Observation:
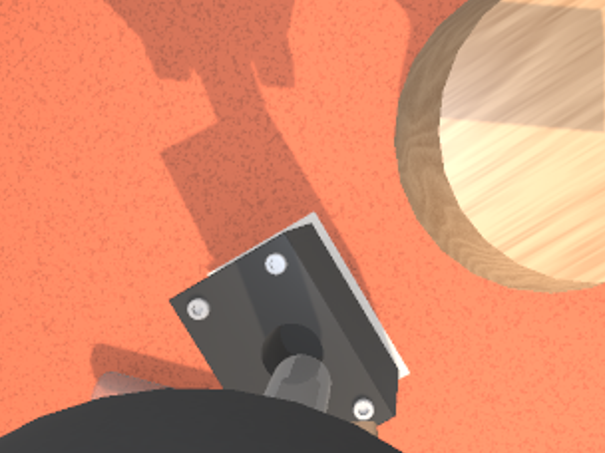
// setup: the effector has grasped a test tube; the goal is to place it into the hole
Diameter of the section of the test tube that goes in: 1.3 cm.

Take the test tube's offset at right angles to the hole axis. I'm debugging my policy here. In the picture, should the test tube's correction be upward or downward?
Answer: Upward
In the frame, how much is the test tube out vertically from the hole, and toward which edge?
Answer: 4 mm, toward the bottom edge
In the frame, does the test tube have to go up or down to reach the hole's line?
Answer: It has to go up in the frame.
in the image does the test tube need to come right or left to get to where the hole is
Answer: left
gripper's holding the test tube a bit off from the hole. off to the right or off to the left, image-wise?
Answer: to the right
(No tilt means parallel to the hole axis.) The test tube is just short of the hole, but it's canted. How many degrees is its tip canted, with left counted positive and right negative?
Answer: +4°
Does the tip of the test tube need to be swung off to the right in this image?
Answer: Yes.
